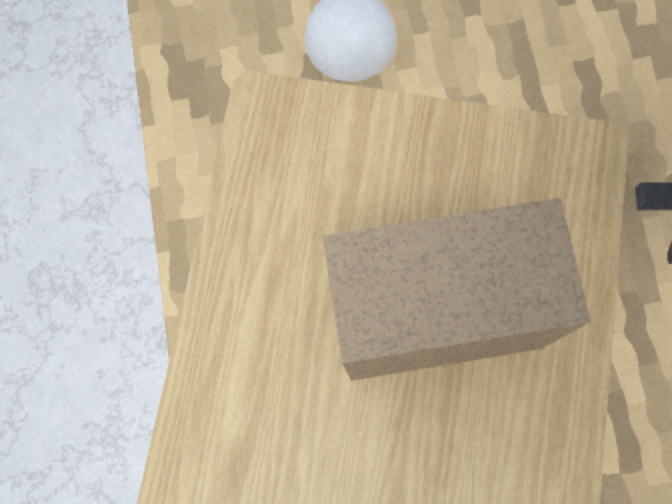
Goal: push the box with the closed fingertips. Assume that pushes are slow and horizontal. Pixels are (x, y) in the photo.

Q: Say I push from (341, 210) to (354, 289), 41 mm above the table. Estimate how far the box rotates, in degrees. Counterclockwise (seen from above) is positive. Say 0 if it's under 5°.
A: 17
